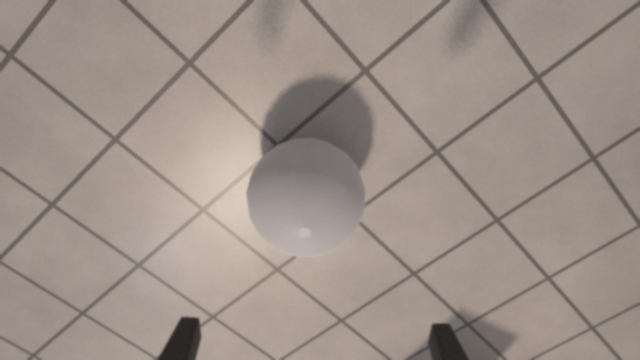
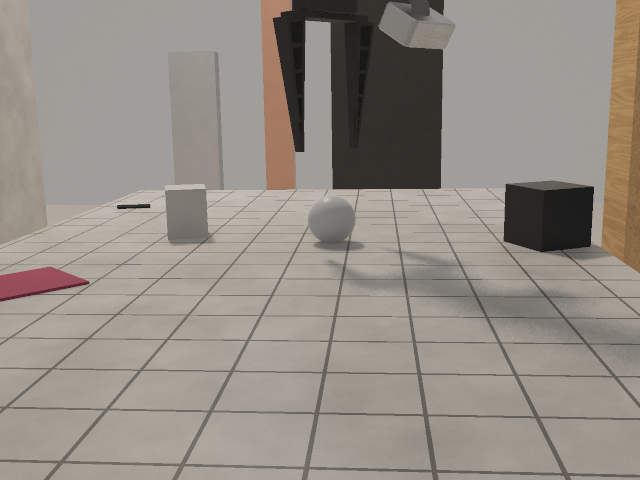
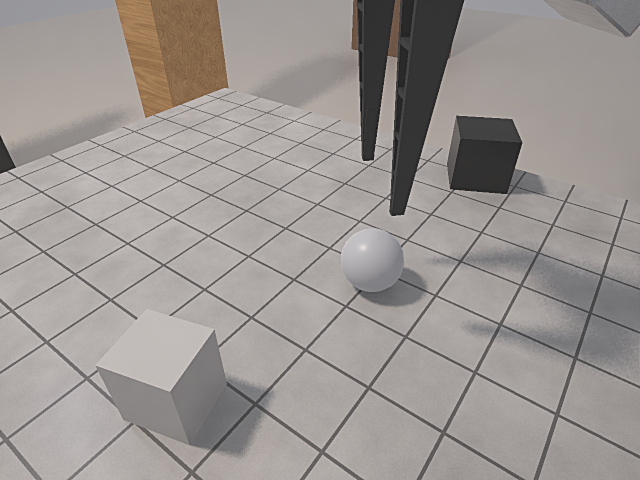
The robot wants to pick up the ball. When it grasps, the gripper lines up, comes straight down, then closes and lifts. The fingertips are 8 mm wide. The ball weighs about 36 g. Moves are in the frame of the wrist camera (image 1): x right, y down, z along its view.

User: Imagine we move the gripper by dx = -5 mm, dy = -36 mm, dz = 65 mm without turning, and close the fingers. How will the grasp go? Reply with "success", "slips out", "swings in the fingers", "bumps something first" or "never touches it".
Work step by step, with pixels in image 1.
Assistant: Open fingertips: [227, 192] and [382, 197]
Their height above the table: 20 mm
Way in: clear.
The fingers overlap it by 28 mm from their tips.
Width at the pads: 48 mm
Once gripped, the pads press on it head-on.
Weight: about 36 g
Center of mass: [306, 197], 2 mm horizontally from the middle of where it's gripped
The pads can hold that.
Answer: success
